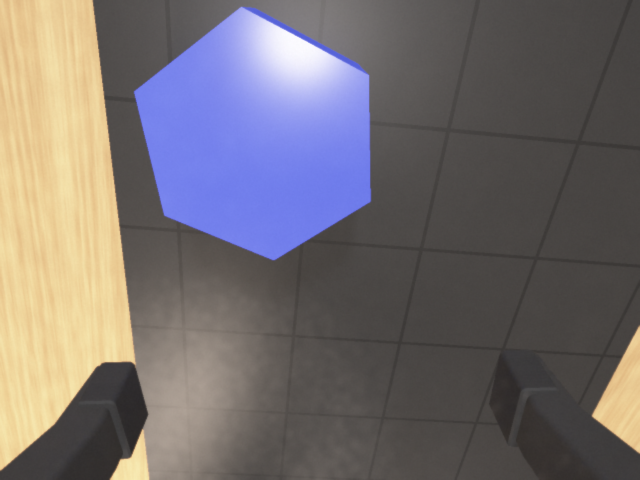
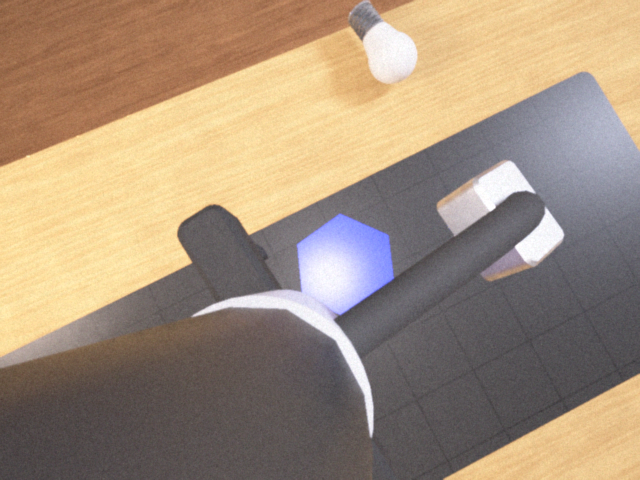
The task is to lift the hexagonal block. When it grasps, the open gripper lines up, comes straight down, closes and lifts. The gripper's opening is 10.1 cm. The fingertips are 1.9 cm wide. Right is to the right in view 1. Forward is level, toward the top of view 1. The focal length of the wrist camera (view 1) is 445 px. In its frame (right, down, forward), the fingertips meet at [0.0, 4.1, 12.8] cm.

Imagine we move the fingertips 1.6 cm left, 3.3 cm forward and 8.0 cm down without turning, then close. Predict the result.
It's held firmly, and lifts cleanly.

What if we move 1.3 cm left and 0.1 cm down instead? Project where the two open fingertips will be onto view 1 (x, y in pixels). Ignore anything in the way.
[100, 386] and [449, 375]

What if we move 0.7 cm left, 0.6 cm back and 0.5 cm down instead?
[127, 393] and [460, 383]
